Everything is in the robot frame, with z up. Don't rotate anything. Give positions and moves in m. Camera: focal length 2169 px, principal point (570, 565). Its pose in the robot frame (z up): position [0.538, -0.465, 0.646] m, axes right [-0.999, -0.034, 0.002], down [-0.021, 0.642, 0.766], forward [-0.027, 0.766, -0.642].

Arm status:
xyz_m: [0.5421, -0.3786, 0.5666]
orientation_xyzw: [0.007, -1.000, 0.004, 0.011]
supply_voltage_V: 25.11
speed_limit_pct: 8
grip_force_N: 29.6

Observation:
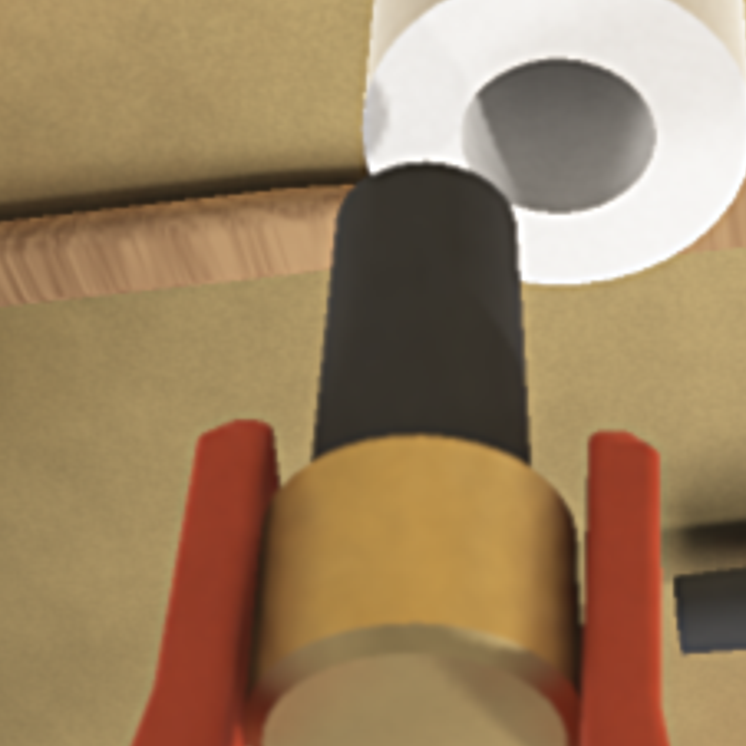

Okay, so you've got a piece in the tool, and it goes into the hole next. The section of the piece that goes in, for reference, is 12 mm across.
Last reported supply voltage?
25.11 V
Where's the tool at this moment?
[0.5421, -0.3786, 0.5666]
